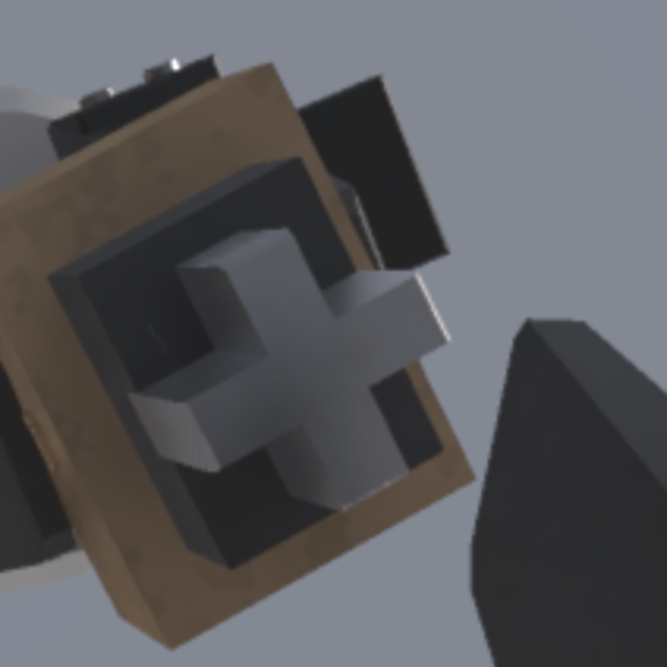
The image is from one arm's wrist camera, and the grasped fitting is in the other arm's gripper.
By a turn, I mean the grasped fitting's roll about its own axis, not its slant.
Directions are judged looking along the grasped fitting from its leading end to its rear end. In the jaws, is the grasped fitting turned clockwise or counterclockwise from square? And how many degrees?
counterclockwise, 5°
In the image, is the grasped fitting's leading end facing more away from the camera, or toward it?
toward
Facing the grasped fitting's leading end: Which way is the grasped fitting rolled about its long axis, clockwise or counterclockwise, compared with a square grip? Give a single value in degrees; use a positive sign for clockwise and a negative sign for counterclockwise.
-5
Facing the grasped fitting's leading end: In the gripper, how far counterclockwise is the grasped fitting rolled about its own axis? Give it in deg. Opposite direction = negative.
5
